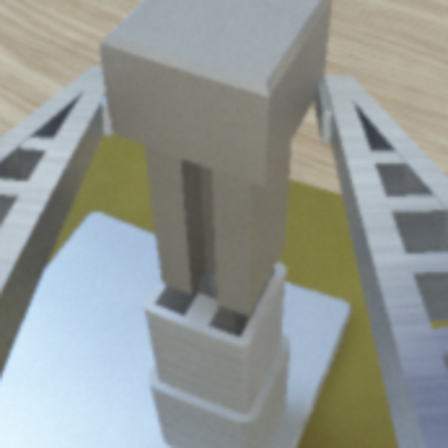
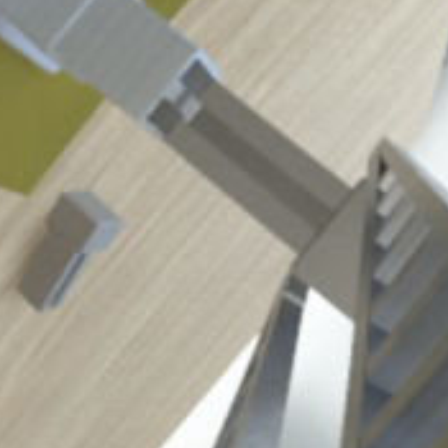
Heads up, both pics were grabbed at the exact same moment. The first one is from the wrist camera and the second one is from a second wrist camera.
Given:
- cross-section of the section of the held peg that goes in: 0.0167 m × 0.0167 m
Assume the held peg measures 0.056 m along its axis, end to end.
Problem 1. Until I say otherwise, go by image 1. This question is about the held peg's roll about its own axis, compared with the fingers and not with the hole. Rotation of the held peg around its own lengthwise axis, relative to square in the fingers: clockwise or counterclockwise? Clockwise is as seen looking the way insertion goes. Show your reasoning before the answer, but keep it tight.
Across its leading end, its midline runs from [187, 255] to [262, 282]
Square in the fingers, that would run from [183, 267] to [265, 269]
So it's rolled about 22° clockwise
So: Clockwise
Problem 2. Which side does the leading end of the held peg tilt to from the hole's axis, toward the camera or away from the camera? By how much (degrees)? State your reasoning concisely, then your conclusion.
If it were straight, the held peg would be seen about 37° from end-on
It's seen about 36° from end-on
Its back end leans 37 - 36 = 1° toward the camera, so its leading end points away from the camera
So: Away, 1°
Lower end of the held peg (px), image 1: [224, 268]
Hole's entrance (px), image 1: [216, 287]
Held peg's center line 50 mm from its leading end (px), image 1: [221, 49]
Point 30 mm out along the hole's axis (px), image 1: [211, 176]
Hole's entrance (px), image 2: [182, 99]
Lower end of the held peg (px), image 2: [196, 117]
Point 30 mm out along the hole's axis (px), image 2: [286, 183]
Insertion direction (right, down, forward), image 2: [-0.78, -0.60, 0.19]
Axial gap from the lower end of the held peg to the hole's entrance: 4.6 mm
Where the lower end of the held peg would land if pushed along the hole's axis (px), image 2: [181, 104]
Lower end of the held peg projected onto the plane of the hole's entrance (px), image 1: [224, 283]
